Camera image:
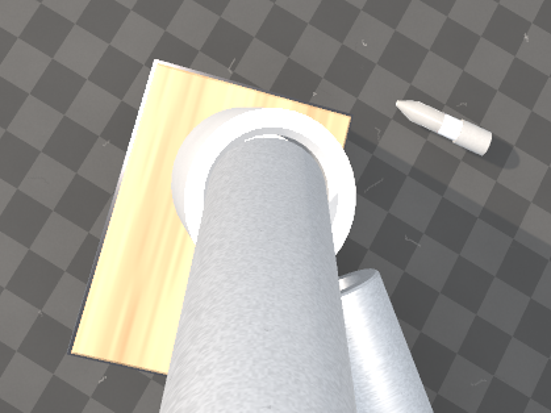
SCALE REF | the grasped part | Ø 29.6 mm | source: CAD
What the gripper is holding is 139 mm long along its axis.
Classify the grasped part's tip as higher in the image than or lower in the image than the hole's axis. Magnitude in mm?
1 mm higher

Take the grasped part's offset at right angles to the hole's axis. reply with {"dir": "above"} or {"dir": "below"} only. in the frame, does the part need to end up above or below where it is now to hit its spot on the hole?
{"dir": "below"}

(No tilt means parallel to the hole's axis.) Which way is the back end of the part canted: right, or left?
It's canted left.

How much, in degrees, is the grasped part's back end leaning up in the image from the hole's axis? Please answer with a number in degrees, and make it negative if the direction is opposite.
-16

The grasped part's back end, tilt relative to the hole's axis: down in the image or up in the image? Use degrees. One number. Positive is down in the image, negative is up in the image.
16

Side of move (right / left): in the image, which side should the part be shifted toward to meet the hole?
Right

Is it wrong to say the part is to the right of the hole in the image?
Yes
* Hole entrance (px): (271, 196)
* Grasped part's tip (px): (267, 194)
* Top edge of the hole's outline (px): (271, 134)
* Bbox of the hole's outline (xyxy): [211, 135, 330, 260]
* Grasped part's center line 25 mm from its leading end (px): (265, 240)
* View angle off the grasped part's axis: 23°
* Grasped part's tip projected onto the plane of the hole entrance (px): (261, 191)
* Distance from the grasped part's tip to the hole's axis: 3 mm
